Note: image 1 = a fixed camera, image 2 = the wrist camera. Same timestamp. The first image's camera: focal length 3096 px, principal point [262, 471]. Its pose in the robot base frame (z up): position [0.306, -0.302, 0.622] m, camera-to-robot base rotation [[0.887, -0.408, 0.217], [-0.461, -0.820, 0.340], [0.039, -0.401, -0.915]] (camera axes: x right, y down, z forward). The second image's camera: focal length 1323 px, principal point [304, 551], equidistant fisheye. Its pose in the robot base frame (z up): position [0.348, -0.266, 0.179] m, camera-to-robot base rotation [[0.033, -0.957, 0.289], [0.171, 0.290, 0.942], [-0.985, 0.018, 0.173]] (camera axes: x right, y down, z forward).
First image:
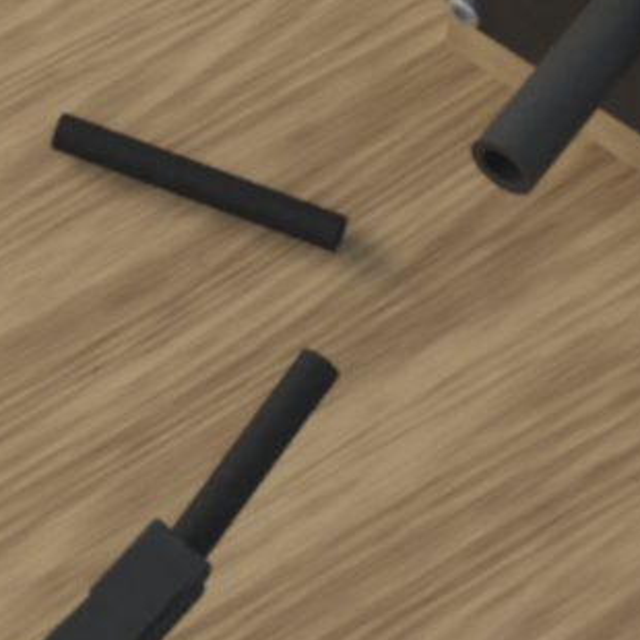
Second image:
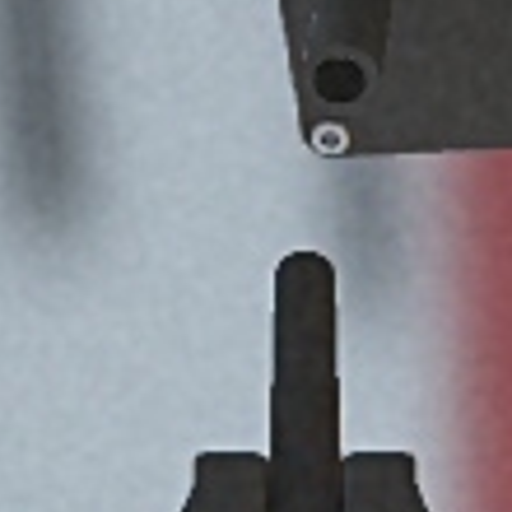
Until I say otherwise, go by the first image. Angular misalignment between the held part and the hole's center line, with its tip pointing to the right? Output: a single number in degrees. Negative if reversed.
-3

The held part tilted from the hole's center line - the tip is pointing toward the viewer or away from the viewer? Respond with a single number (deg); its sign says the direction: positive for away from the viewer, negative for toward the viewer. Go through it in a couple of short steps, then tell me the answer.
If it were straight, the held part would be seen about 68° from end-on
It's seen about 73° from end-on
Its rear end leans 73 - 68 = 5° away from the viewer, so its tip points toward the viewer
So: -5
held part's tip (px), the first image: [321, 362]
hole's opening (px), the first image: [501, 168]
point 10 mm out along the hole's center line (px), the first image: [464, 213]
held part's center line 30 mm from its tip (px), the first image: [206, 519]
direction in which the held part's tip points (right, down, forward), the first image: [0.57, -0.78, 0.25]
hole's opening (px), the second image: [339, 81]
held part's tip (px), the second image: [304, 276]
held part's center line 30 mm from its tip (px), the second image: [304, 445]
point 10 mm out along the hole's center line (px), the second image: [333, 114]
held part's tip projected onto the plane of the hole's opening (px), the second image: [338, 97]
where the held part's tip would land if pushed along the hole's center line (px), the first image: [489, 158]
